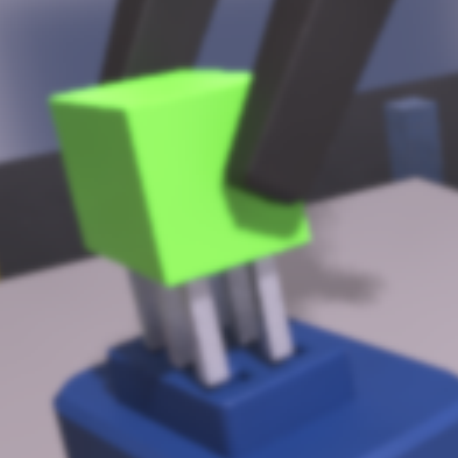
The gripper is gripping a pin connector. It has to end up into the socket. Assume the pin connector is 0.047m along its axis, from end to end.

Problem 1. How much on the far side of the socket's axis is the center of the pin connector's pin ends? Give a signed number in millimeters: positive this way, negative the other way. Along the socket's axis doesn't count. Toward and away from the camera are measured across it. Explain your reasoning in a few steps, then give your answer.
Lower end at (216, 349), socket at (223, 347)
Gap along the axis ≈ 1.6 mm
Pushed straight in, it lands at (217, 357)
Its miss has a component of 9.3 px towards the camera
Scale that way ≈ 2.15 px/mm
Offset = 9.3 / 2.15 = 4.3 mm
Final answer: -4.3
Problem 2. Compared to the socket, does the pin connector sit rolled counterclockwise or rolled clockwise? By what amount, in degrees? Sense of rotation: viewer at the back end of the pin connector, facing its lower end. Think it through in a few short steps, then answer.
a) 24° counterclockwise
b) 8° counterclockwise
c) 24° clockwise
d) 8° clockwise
Across its lower end, its midline runs from (175, 364) to (255, 335)
Matched to the socket, that would run from (178, 366) to (252, 334)
So it's rolled about 8° clockwise
Final answer: d
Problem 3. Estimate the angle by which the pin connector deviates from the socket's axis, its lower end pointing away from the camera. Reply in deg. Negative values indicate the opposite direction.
-2
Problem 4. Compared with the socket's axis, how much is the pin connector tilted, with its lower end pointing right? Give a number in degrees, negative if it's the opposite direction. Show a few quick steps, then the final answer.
Lower end at (216, 349)
30 mm back along its center line: (180, 185)
If it were straight, that would be at (185, 186)
The difference has a component of 5.5 px left
At about 6.14 px/mm, that's 5.5 / 6.14 = 0.9 mm
Its back end leans asin(0.9 / 30) = 2° that way, so its lower end points right
Final answer: 2
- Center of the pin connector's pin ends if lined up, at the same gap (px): (222, 339)
